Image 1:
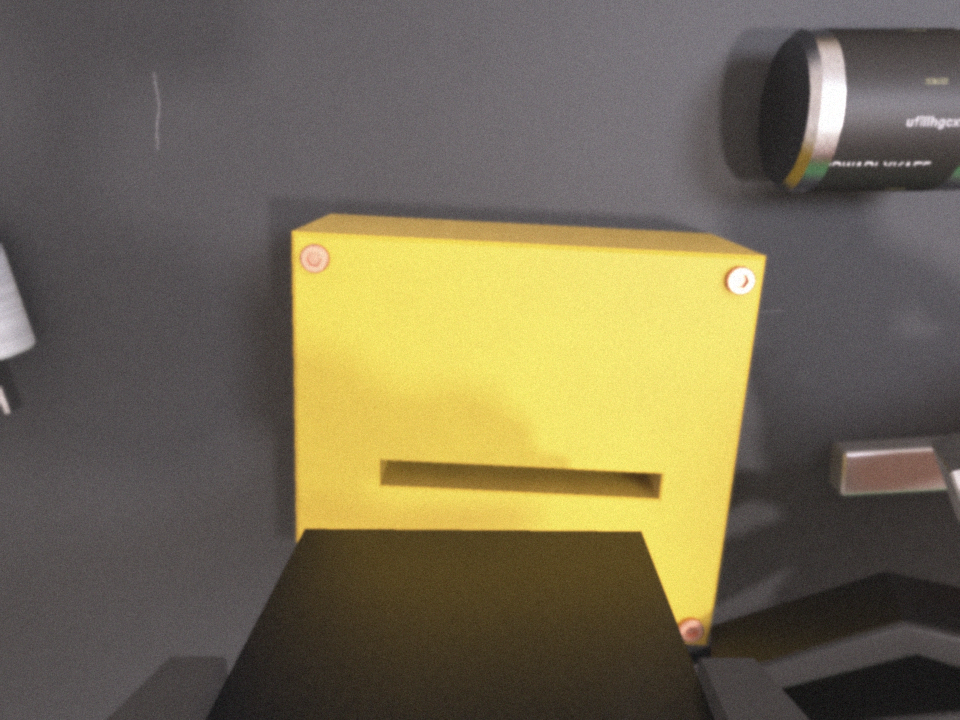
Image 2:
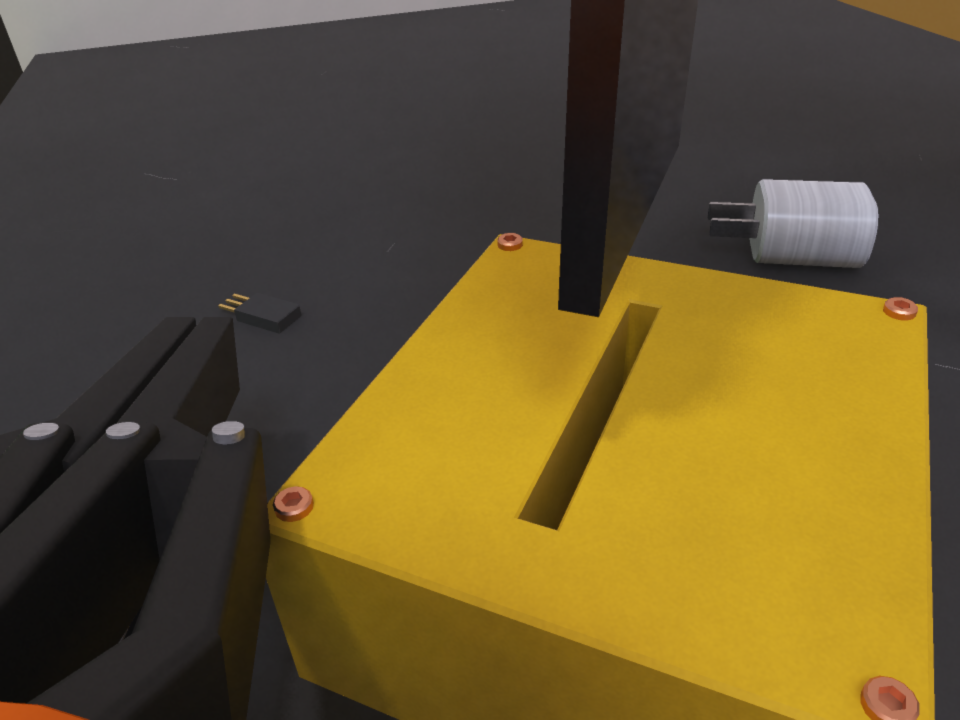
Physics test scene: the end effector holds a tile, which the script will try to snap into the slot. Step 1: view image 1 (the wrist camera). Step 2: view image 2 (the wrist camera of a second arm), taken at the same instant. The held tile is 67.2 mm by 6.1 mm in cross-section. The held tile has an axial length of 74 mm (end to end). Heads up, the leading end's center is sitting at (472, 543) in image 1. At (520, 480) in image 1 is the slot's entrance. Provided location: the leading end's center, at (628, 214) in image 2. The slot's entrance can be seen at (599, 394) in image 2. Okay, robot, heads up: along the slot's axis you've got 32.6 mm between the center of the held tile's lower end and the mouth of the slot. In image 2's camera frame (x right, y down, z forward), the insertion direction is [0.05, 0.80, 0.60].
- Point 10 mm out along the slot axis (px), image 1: (522, 498)
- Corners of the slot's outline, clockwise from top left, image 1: (379, 460), (662, 474), (659, 499), (379, 486)
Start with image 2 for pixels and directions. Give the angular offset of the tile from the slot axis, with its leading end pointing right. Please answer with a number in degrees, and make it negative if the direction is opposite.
-1
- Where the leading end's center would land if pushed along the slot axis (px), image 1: (475, 476)
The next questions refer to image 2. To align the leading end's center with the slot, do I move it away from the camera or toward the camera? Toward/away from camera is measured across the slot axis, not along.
Toward
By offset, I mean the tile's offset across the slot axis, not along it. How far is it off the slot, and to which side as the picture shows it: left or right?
2.9 mm to the right
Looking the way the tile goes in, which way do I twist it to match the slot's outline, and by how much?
Clockwise, 3°
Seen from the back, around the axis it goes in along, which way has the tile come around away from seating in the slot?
Counterclockwise
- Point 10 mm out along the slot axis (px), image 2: (602, 352)
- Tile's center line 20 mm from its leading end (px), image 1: (469, 596)
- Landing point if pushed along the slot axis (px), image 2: (617, 362)
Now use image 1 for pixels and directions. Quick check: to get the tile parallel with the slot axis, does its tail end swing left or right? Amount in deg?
1° right
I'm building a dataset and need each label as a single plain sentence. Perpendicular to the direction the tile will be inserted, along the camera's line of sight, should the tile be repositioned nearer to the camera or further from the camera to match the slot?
It should be repositioned further from the camera.
